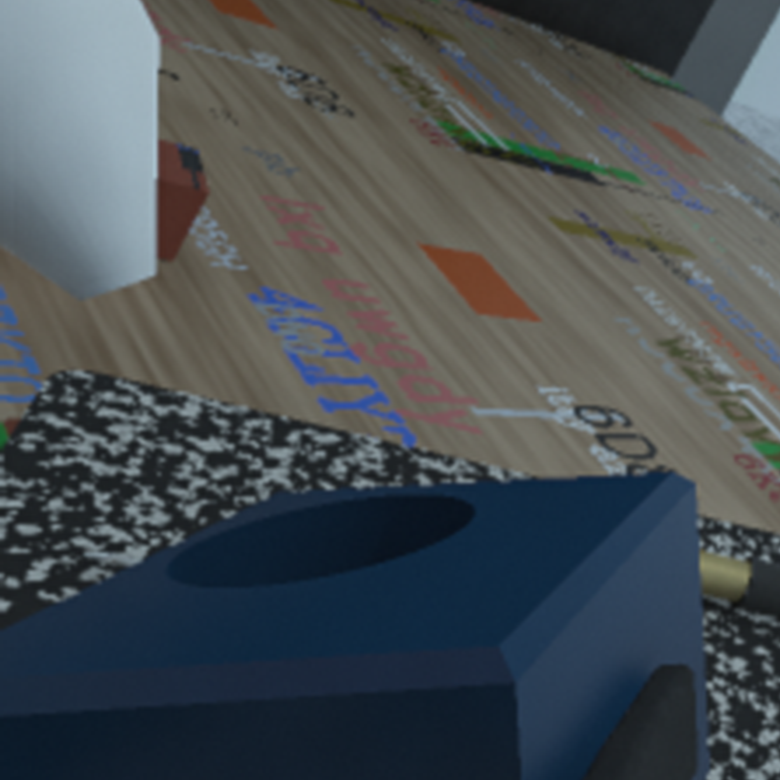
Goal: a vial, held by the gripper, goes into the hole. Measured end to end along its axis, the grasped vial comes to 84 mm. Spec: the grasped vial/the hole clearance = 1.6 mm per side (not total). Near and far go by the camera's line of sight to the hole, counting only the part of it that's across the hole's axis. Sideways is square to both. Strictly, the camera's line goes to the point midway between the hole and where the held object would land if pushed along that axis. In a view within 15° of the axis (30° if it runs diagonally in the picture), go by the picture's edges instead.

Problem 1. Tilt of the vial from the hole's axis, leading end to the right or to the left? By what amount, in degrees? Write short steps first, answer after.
Leading end at [117, 287]
20 mm back along its center line: [8, 86]
If it were straight, that would be at [101, 73]
The difference has a component of 95.1 px to the left
At about 14.8 px/mm, that's 95.1 / 14.8 = 6.4 mm
Its rear end leans asin(6.4 / 20) = 19° that way, so its leading end points to the right
So: 19° right
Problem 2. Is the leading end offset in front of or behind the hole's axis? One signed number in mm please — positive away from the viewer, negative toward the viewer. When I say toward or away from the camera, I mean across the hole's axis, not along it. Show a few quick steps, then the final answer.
Leading end at [117, 287], hole at [330, 536]
Gap along the axis ≈ 27.8 mm
Pushed straight in, it lands at [139, 576]
Its miss has a component of 1.6 px toward the viewer
Scale that way ≈ 2.85 px/mm
Offset = 1.6 / 2.85 = 0.6 mm
So: -0.6
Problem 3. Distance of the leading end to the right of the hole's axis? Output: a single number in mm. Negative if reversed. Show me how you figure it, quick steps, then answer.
Leading end at [117, 287], hole at [330, 536]
Gap along the axis ≈ 27.8 mm
Pushed straight in, it lands at [139, 576]
Its miss has a component of 194.5 px to the left
Scale that way ≈ 12.9 px/mm
Offset = 194.5 / 12.9 = 15.1 mm
So: -15.1
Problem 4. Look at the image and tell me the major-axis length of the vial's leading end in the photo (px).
80
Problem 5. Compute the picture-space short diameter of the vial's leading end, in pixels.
2
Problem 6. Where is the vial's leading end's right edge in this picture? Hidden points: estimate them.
[154, 274]
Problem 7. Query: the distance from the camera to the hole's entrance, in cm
14.9 cm
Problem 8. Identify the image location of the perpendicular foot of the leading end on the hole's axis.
[312, 270]
